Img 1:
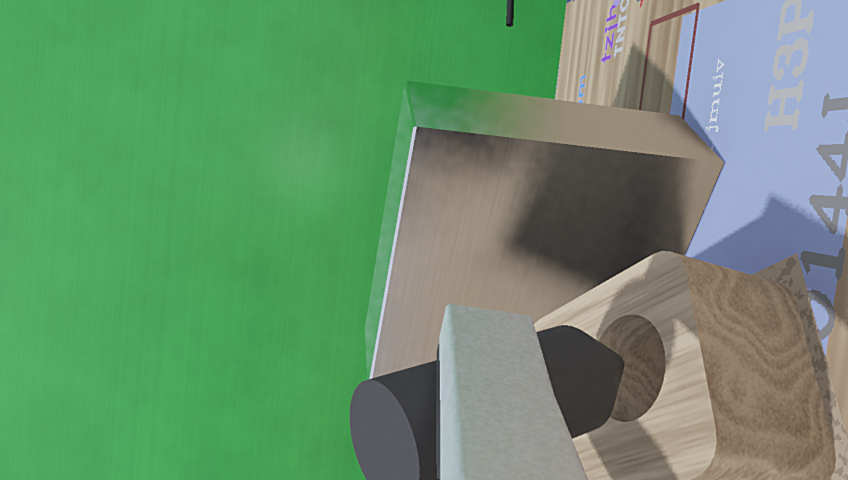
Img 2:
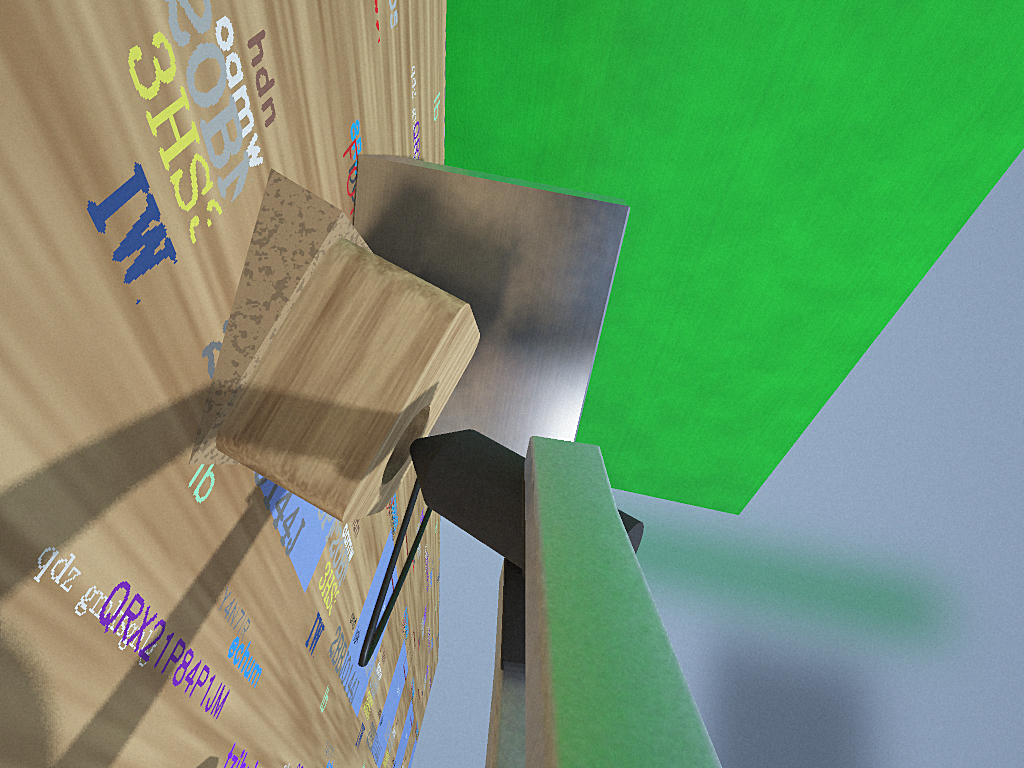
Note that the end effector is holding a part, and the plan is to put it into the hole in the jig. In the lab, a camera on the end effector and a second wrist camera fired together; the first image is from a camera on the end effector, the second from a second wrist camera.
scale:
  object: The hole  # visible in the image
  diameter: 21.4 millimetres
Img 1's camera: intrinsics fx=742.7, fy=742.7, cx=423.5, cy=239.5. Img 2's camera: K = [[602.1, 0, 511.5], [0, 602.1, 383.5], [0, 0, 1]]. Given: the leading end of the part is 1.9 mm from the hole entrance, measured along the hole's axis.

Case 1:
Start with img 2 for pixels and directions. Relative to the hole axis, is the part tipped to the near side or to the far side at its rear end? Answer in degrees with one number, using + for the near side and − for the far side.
23
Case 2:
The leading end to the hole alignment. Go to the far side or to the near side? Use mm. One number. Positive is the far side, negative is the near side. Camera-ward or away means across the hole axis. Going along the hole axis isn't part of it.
-0.7
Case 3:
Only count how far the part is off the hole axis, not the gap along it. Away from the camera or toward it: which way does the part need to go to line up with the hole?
toward
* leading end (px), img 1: x=616, y=363
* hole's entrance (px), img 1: x=626, y=367
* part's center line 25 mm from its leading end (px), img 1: x=523, y=394
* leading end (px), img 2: x=415, y=446
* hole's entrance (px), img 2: x=406, y=444
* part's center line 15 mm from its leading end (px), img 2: x=463, y=474
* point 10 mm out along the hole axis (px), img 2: x=443, y=465
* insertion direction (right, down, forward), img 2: [-0.88, -0.47, 0.09]
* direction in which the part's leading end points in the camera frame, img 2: [-0.80, -0.39, 0.46]
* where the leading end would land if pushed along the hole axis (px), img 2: x=408, y=442
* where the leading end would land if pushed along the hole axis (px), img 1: x=623, y=364
